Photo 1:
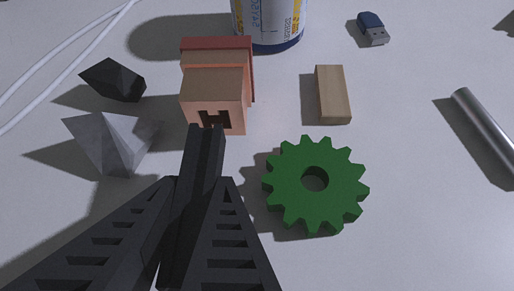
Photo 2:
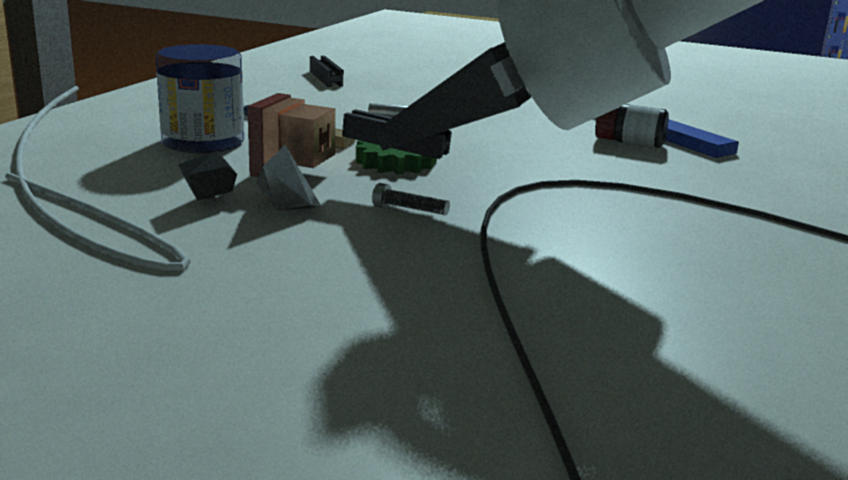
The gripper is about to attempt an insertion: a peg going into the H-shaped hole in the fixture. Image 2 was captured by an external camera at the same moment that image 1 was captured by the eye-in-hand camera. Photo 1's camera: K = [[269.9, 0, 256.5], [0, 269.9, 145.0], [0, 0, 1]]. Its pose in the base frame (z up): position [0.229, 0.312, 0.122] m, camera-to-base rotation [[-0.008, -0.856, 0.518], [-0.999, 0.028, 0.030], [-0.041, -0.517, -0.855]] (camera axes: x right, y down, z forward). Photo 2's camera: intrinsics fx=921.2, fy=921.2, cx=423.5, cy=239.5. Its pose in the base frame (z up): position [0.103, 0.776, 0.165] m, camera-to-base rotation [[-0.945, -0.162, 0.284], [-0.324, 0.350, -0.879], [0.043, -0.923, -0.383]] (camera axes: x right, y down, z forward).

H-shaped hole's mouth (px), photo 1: [214, 120]
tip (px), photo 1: [209, 130]
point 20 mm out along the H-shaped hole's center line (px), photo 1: [210, 158]
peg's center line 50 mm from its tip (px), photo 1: [186, 265]
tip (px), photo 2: [347, 122]
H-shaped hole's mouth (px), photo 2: [325, 138]
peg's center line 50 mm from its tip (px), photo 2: [433, 142]
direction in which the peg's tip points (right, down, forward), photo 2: [-0.91, -0.25, 0.33]
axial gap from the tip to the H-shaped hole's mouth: 13 mm
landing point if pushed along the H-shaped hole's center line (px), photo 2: [325, 119]
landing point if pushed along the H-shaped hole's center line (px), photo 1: [212, 105]
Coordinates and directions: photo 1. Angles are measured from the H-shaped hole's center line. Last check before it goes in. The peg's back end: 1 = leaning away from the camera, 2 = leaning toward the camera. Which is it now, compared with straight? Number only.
1
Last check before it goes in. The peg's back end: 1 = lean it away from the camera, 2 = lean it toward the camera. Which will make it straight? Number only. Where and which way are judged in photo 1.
2
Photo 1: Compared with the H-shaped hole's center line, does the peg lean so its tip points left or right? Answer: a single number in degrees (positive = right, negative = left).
2
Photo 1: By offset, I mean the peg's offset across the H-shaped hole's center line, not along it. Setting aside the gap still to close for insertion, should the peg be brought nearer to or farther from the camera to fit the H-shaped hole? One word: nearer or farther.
farther
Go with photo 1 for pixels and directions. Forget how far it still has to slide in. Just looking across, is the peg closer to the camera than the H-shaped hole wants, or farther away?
closer
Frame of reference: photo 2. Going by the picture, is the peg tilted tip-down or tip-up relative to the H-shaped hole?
tip-up
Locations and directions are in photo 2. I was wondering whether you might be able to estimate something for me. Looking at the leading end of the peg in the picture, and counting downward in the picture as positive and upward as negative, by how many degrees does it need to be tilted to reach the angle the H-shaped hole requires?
+4°
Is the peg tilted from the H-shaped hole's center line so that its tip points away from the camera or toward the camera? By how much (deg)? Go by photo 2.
away, 2 deg
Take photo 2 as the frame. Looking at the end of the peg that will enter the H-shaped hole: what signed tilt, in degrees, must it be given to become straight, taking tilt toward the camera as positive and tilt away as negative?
2°
